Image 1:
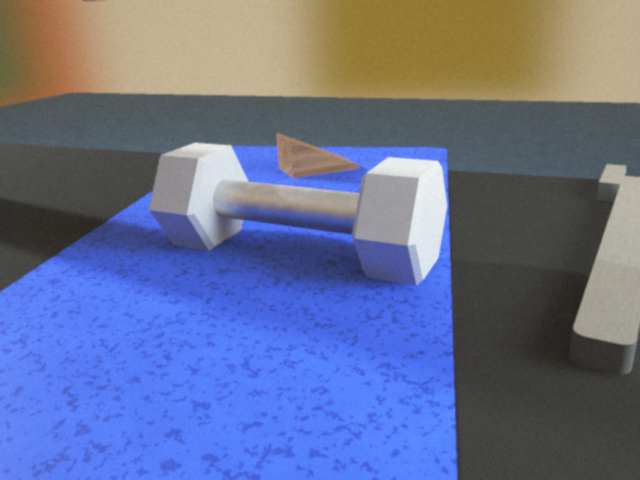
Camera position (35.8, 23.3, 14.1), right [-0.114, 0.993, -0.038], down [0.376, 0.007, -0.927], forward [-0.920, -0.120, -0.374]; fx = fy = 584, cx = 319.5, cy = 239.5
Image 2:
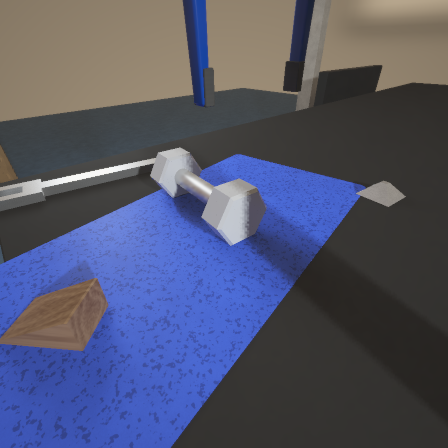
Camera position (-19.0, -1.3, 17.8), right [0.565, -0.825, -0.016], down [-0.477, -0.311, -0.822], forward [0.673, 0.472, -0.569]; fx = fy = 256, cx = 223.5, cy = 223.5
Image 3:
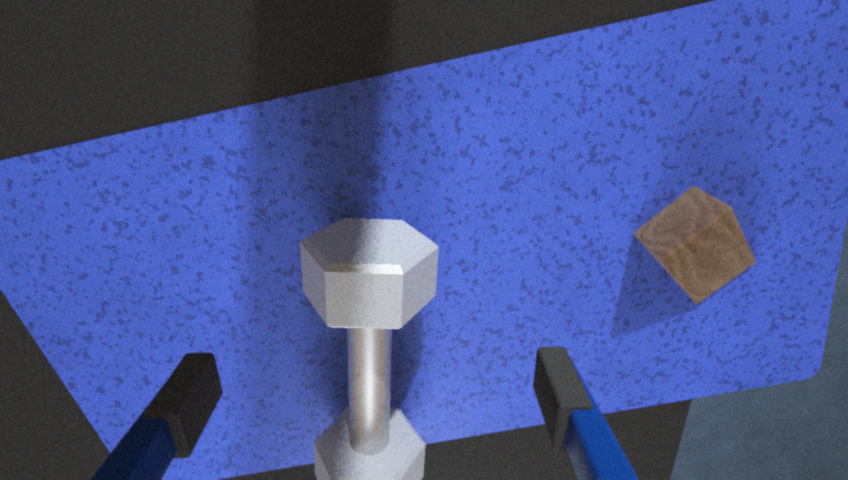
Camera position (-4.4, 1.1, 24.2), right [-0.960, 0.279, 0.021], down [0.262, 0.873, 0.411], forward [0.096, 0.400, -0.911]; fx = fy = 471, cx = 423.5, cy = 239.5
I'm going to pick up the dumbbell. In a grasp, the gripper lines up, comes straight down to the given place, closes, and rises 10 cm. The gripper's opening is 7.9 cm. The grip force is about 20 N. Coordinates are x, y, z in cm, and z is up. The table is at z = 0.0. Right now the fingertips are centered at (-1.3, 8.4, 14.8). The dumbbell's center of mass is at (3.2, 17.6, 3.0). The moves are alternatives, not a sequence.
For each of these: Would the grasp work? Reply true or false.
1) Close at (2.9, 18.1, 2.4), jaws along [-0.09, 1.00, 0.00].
false
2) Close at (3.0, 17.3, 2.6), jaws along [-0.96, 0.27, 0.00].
true
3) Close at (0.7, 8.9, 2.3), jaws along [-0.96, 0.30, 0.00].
false
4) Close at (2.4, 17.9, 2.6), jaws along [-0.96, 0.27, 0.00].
true
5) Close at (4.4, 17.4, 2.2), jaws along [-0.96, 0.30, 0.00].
true
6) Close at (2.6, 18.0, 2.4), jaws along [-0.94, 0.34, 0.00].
true
